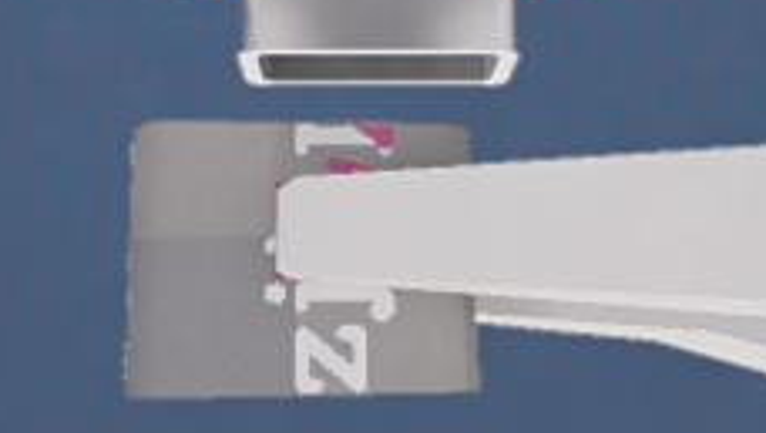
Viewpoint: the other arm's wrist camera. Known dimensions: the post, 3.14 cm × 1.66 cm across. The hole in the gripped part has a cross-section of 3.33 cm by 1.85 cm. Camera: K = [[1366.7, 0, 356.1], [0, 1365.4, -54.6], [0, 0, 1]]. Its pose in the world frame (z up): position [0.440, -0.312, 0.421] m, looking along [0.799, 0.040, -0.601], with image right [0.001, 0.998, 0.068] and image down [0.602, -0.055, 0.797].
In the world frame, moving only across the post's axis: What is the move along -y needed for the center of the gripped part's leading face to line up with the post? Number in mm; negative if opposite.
-9.2
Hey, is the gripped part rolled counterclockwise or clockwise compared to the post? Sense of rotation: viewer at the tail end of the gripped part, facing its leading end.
clockwise
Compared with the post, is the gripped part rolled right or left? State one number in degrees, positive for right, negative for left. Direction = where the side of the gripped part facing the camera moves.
10.1
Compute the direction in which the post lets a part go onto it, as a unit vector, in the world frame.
[-0.32, 0.06, -0.95]
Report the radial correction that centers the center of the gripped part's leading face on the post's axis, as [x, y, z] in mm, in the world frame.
[0.9, 9.2, 0.3]
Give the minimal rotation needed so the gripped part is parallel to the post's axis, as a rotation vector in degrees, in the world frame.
[1, -2, 0]
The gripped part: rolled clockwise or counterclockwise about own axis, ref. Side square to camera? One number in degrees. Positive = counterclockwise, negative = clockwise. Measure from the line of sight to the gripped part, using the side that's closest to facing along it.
-7.7
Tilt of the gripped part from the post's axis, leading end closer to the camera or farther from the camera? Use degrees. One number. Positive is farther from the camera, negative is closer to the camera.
-1.8
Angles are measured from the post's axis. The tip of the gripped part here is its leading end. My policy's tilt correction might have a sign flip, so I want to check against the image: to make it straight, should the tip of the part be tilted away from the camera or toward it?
The tip should be tilted away from the camera.
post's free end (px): [377, 68]
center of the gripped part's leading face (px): [297, 137]
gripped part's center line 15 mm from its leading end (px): [297, 271]
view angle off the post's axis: 76.5°
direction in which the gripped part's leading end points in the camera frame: [-0.02, -0.96, 0.29]
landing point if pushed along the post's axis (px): [298, 66]
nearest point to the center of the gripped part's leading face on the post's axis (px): [377, 139]
